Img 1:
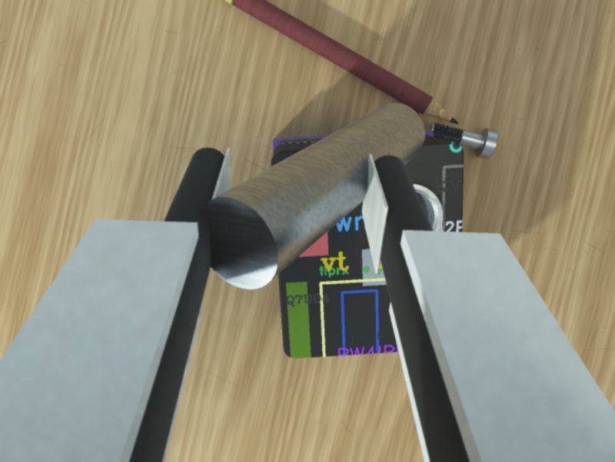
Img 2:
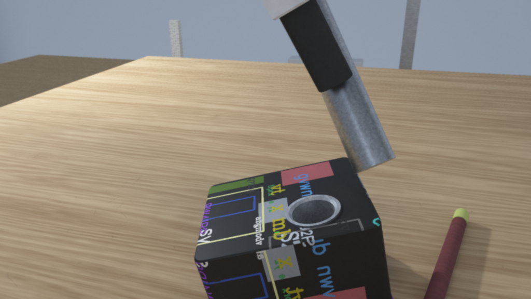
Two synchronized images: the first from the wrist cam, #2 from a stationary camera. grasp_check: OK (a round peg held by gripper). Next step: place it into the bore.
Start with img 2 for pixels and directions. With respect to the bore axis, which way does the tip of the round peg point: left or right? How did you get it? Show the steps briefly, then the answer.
Tip at (375, 165)
30 mm back along its center line: (351, 111)
If it were straight, that would be at (367, 110)
The difference has a component of 13.6 px left
At about 2.07 px/mm, that's 13.6 / 2.07 = 6.6 mm
Its tail end leans asin(6.6 / 30) = 13° that way, so its tip points right
=> right
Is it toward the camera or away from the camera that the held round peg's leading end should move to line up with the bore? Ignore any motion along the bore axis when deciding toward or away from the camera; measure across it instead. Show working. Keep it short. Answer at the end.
Img 2: tip at (375, 165), bore at (312, 209)
Img 1: tip at (395, 133), bore at (408, 218)
Let g be the gap along the axis, d the offset away from img 2's camera, and s the offset to the right in img 2
s ≈ 34.3 mm
In img 2 it looks 15.2 mm out along the axis: 0.85 g + 0.53 d - 0.05 s = 15.2
In img 1 it looks -25.4 mm out along the axis: 0.32 g - 0.71 d - 0.63 s = -25.4
Solving: g = 12.9 mm, d = 11.2 mm
=> toward
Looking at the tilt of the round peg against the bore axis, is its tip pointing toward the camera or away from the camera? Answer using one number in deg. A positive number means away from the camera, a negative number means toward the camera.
-31
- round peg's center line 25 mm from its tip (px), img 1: (368, 152)
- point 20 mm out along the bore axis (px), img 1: (420, 230)
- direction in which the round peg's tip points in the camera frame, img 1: [0.49, -0.39, 0.78]
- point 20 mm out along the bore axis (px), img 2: (305, 174)
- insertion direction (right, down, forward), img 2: [0.22, 0.89, 0.39]
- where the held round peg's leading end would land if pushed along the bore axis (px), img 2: (378, 187)
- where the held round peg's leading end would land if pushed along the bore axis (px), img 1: (389, 130)
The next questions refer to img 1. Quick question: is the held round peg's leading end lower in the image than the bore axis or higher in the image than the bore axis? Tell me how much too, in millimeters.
34.9 mm higher
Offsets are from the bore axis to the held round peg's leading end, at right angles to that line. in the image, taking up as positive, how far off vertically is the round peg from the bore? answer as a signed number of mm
+34.9 mm
